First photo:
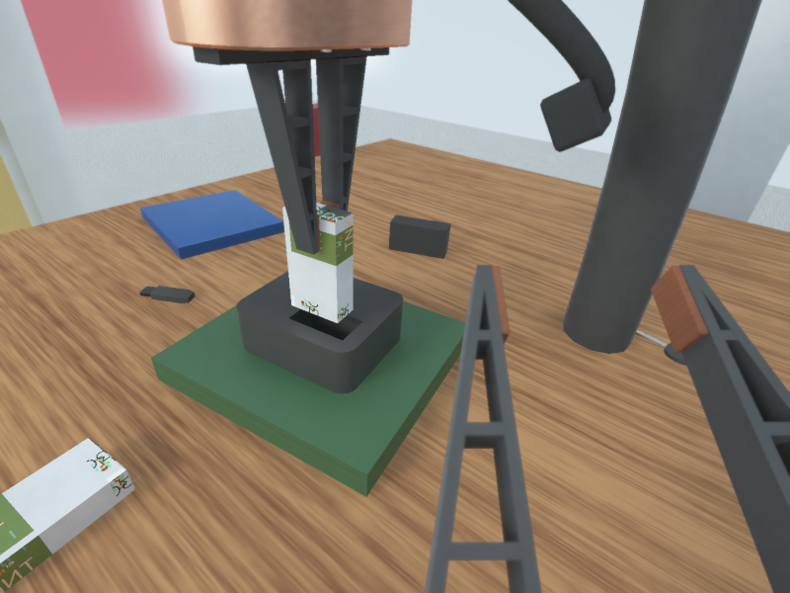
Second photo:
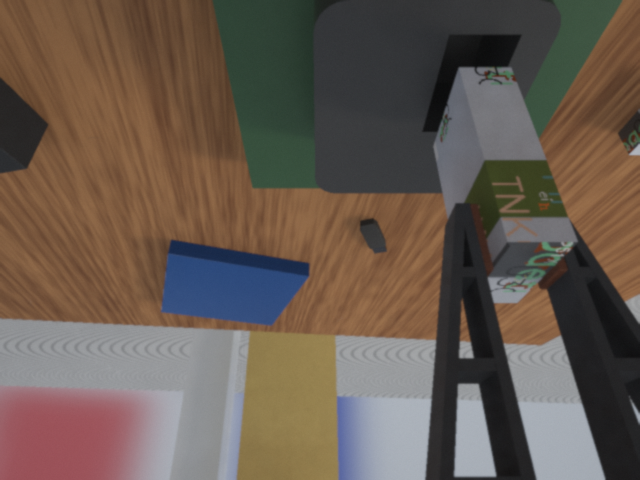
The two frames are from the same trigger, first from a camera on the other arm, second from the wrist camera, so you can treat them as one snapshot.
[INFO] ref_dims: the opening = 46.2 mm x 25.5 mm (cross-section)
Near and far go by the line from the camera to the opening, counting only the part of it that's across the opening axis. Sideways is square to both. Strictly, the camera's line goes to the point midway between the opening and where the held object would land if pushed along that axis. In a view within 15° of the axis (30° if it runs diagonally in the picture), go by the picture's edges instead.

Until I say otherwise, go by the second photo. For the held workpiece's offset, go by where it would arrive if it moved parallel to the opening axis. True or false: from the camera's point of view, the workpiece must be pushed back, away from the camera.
False
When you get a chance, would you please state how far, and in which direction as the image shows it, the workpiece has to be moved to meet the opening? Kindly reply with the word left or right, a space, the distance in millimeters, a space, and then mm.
right 1.4 mm
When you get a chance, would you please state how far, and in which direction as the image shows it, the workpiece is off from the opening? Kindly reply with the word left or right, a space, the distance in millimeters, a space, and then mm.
left 1.4 mm
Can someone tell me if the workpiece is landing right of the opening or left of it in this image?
It's landing left of it.
